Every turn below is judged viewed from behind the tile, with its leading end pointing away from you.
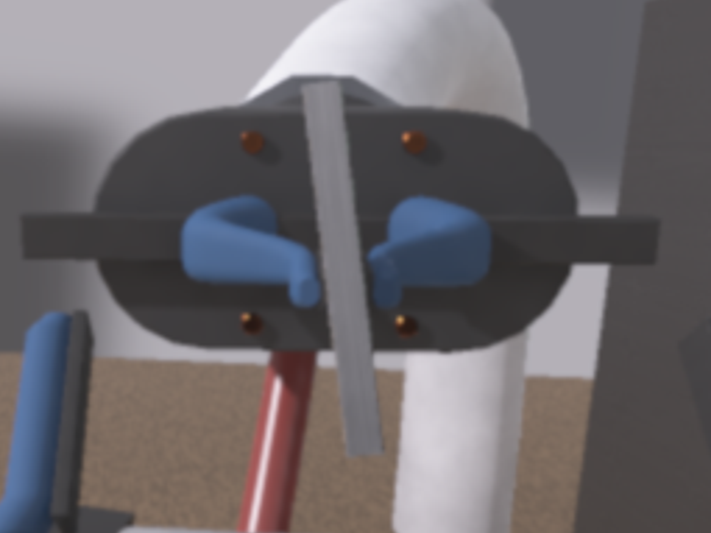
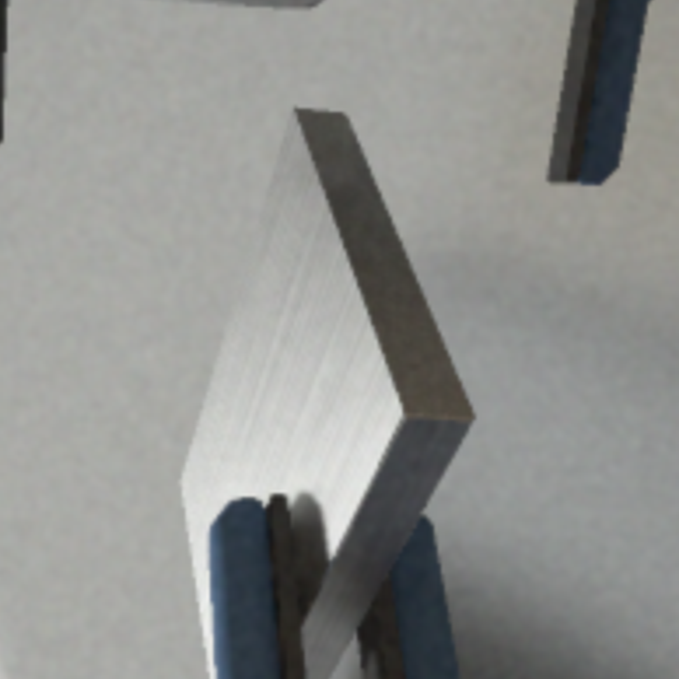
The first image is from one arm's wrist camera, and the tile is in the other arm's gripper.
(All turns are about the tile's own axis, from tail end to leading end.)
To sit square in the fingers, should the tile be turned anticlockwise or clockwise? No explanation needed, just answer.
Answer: Anticlockwise
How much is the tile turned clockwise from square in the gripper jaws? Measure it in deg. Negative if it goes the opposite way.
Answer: +7
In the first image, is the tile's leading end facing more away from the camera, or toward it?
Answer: Toward
